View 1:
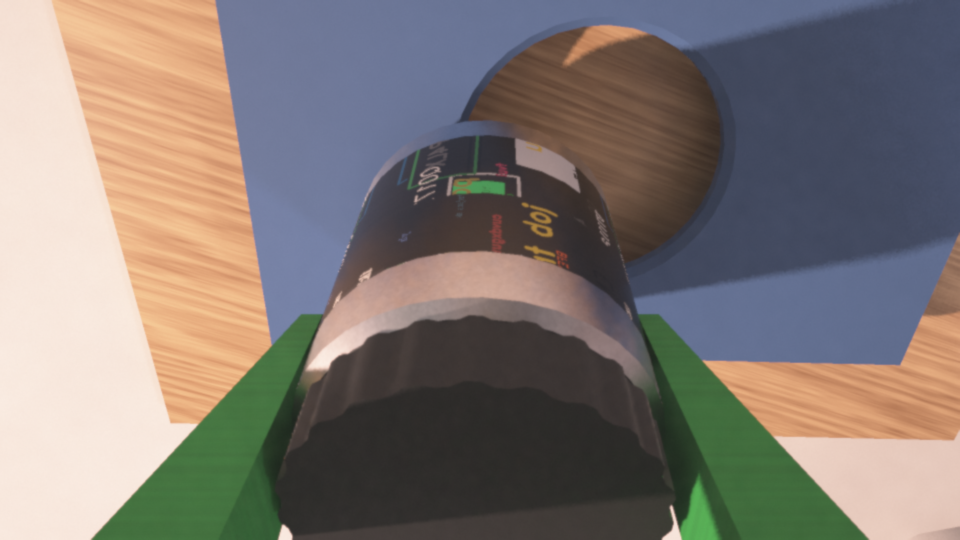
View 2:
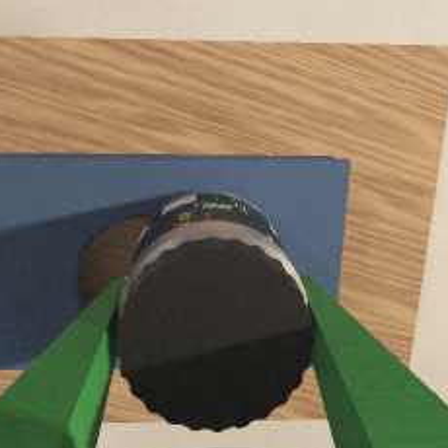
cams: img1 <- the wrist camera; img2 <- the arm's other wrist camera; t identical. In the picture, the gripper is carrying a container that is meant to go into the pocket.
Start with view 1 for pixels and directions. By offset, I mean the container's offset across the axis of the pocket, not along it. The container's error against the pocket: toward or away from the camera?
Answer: Away
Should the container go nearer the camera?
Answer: Yes
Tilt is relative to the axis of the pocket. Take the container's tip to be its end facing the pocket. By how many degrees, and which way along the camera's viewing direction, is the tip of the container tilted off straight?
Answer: 5° toward the camera
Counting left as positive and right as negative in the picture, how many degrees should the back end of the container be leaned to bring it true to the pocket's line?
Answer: -3°
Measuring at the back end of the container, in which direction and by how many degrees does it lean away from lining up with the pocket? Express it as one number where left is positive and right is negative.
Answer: +3°
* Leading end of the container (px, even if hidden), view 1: x=485, y=233
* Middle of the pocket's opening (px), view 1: x=592, y=166
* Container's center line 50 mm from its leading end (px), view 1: x=479, y=385
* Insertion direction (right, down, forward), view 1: [0.00, -0.49, 0.87]
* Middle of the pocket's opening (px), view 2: x=150, y=286
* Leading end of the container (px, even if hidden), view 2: x=208, y=258
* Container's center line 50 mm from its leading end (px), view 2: x=212, y=306
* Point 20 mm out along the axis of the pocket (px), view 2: x=145, y=309
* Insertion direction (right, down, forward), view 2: [-0.05, -0.33, 0.94]
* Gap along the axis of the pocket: 5.4 mm
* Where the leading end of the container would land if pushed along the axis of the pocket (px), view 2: x=207, y=252
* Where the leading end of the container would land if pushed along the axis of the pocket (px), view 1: x=485, y=224
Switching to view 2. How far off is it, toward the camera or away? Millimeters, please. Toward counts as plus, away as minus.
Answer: +18.2 mm
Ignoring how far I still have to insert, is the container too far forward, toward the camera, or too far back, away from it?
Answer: It's too far forward.
